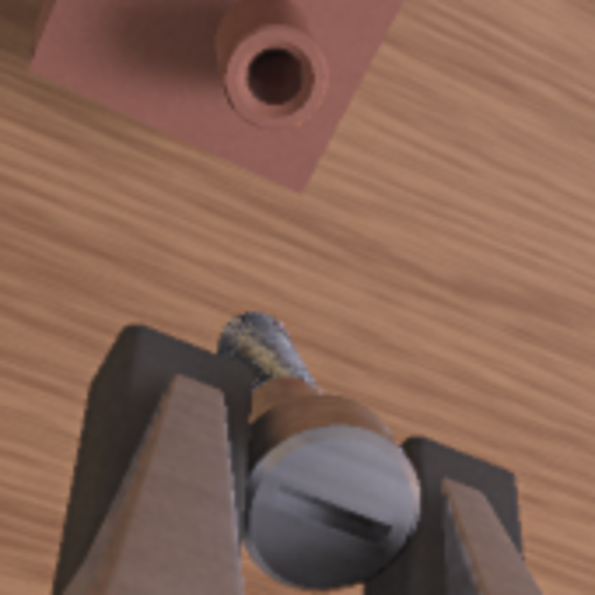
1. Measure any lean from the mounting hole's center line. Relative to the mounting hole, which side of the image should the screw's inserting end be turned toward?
Right
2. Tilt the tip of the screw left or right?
Right
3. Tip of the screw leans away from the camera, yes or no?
Yes
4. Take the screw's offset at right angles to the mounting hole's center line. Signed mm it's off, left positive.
8 mm
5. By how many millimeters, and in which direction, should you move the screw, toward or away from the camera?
4 mm toward the camera
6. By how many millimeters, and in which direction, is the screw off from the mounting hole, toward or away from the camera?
4 mm away from the camera
